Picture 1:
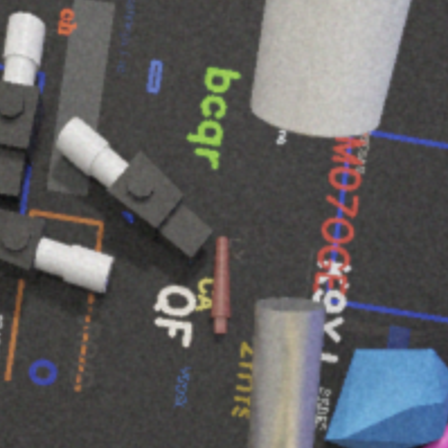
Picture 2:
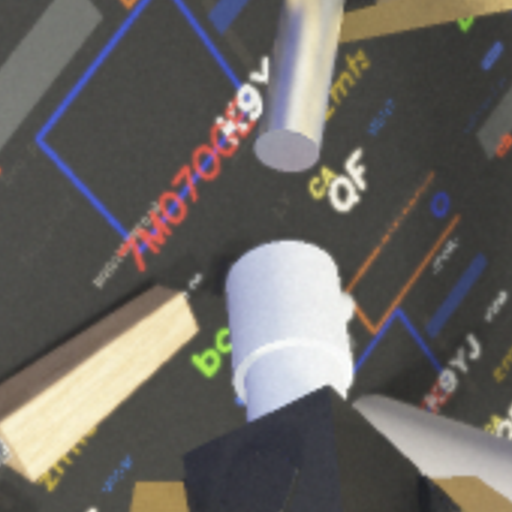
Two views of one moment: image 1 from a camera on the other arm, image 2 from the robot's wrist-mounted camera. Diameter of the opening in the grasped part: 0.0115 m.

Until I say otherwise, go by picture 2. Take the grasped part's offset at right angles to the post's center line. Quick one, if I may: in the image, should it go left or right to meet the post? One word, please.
left

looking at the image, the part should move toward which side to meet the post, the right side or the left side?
the left side

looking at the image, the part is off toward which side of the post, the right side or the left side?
the right side

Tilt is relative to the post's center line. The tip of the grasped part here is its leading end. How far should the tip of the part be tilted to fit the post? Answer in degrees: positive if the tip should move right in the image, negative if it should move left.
+12°

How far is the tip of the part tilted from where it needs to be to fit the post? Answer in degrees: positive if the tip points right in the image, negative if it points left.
-12°

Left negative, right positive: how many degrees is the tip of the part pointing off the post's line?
-12°

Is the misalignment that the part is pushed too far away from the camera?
No

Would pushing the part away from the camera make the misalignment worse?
No

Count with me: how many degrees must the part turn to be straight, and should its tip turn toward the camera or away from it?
15 degrees, toward the camera.
